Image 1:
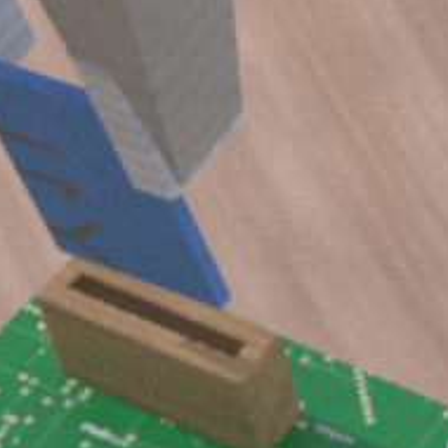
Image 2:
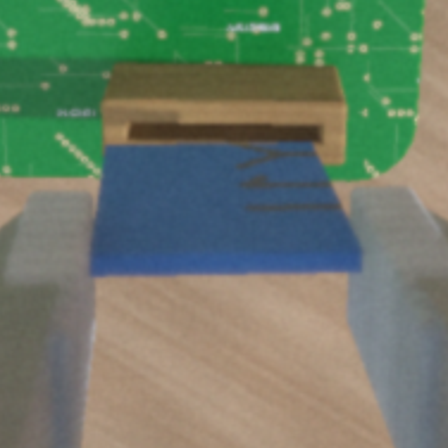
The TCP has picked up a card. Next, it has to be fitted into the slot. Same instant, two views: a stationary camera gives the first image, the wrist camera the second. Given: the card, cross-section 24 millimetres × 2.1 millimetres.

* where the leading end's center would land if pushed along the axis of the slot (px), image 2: [210, 123]
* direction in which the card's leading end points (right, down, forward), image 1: [0.19, 0.63, 0.75]
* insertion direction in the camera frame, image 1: [0.07, 0.69, 0.72]
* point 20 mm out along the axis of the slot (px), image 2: [221, 207]
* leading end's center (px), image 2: [209, 151]
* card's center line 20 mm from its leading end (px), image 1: [85, 158]
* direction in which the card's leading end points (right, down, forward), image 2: [-0.04, -0.18, 0.98]
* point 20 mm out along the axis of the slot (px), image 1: [120, 191]
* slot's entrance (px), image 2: [223, 133]
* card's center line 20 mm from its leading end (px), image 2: [219, 214]
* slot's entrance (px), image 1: [156, 313]
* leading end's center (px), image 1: [145, 274]
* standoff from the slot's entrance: 8.6 mm

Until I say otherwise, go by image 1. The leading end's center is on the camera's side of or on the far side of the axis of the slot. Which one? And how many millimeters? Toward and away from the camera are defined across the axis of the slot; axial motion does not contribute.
2.1 mm to the camera's side

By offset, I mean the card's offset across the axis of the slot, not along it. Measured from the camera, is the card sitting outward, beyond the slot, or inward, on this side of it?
Inward

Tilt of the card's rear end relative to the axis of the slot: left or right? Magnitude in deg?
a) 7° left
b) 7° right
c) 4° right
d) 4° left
a

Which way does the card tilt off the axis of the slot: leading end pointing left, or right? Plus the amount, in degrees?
7° right

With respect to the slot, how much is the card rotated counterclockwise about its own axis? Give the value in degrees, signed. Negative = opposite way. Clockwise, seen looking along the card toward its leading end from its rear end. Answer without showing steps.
0
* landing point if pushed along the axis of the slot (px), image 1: [160, 325]

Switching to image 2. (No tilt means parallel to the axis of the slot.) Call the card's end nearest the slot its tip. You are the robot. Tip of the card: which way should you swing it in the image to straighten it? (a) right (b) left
a
